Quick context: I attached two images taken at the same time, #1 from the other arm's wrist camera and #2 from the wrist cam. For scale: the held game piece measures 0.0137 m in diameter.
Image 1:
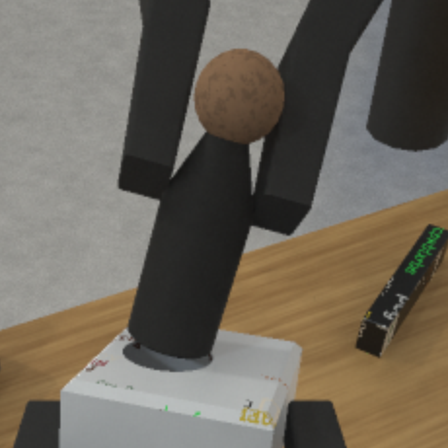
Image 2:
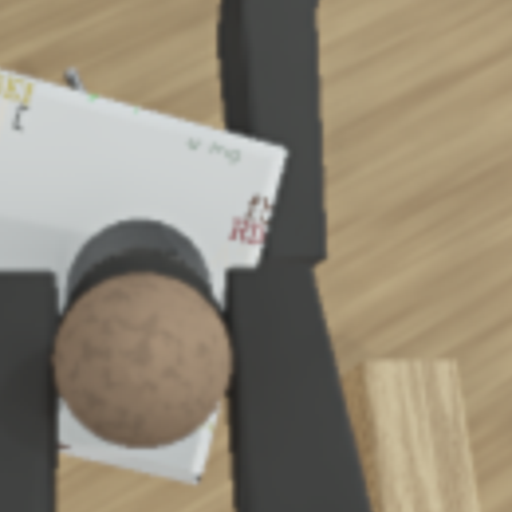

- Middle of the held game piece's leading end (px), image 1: [169, 340]
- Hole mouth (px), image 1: [168, 354]
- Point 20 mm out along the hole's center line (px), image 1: [179, 223]
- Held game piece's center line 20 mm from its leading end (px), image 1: [204, 216]
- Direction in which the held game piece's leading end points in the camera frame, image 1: [-0.27, 0.87, 0.42]
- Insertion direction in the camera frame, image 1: [-0.09, 0.91, 0.42]
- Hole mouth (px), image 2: [139, 292]
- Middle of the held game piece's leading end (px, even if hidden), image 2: [141, 319]
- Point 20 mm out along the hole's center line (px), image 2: [184, 311]
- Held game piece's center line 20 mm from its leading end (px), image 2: [141, 339]
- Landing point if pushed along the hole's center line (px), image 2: [138, 318]
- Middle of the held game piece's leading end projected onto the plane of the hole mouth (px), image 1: [168, 348]
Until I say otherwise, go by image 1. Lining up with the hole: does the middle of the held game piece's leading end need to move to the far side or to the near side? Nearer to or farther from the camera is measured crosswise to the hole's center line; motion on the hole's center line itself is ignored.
Near side
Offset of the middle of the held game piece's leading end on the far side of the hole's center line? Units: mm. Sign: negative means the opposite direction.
2.4
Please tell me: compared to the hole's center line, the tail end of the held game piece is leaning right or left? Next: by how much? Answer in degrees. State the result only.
10.5° right
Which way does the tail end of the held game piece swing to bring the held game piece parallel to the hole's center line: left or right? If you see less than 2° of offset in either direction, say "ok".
Left
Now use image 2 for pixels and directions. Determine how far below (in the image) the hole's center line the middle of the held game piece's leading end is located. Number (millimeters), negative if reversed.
2.4
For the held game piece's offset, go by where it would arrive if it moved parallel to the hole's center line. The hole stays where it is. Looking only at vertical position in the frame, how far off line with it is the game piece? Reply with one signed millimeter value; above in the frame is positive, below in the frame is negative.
-2.4 mm
